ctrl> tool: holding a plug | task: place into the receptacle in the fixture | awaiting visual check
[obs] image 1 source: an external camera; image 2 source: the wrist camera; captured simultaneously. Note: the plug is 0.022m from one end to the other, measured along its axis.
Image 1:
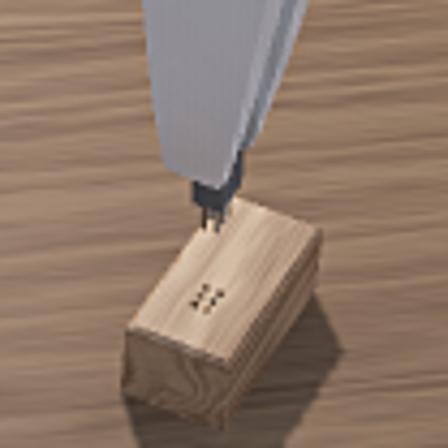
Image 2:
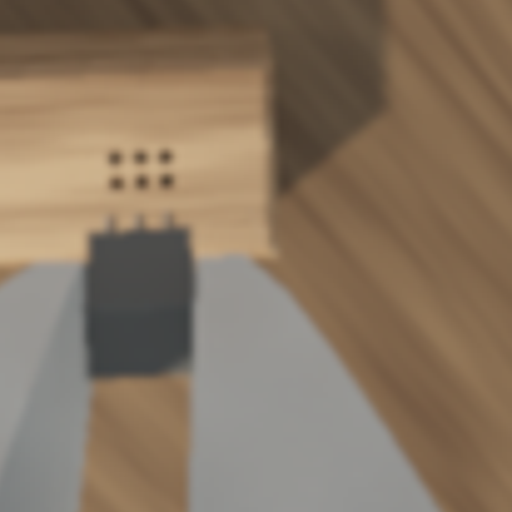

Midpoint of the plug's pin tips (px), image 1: (216, 221)
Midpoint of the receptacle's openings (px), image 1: (207, 299)
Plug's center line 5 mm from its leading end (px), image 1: (216, 201)
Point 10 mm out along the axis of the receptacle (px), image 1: (211, 260)
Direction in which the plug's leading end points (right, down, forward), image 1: [0.03, 0.68, 0.73]
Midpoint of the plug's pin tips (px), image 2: (140, 231)
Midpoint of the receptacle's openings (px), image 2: (141, 170)
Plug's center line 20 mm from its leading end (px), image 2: (142, 329)
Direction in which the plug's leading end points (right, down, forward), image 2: [-0.05, -0.34, 0.94]
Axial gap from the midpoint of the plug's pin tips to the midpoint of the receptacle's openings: 20.4 mm
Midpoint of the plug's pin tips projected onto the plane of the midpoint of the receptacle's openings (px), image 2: (147, 166)
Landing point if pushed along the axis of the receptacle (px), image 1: (207, 301)

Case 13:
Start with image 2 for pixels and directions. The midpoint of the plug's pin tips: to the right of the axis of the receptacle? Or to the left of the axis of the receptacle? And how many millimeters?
Right, 0.6 mm
